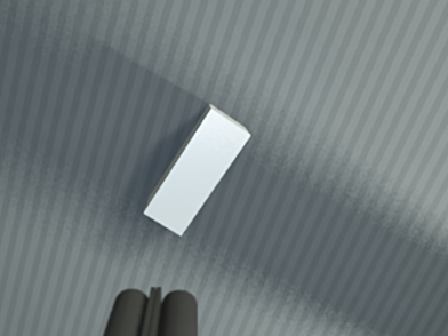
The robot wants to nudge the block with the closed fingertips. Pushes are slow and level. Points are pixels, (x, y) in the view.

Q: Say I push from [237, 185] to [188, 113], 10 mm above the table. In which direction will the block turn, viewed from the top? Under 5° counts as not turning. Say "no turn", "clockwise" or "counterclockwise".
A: counterclockwise
